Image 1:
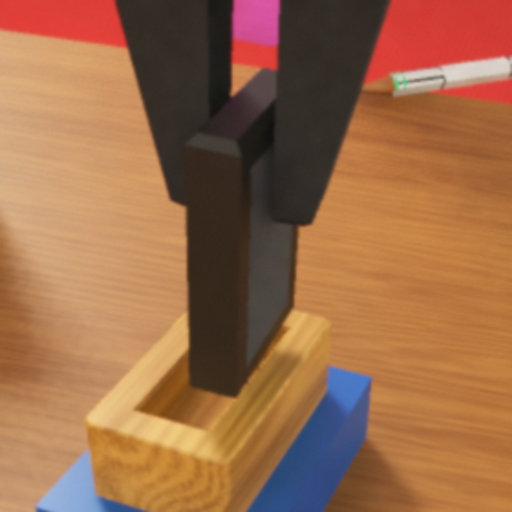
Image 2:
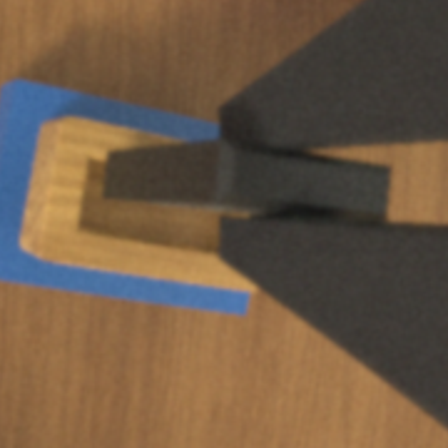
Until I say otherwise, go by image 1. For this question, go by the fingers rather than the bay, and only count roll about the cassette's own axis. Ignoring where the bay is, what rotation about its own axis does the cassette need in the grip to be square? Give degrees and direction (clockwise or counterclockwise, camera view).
6° counterclockwise

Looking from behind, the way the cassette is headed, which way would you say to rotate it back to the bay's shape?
Clockwise.

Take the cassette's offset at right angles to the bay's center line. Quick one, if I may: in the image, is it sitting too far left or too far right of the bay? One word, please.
right

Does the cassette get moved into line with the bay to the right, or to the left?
left

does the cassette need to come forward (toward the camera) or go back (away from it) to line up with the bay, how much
back, 0.9 mm

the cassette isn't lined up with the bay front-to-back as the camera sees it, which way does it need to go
back, away from the camera

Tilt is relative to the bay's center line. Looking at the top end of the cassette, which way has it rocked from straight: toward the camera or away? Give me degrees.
Toward the camera, 2°

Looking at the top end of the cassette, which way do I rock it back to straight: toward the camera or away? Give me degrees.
Away from the camera, 2°
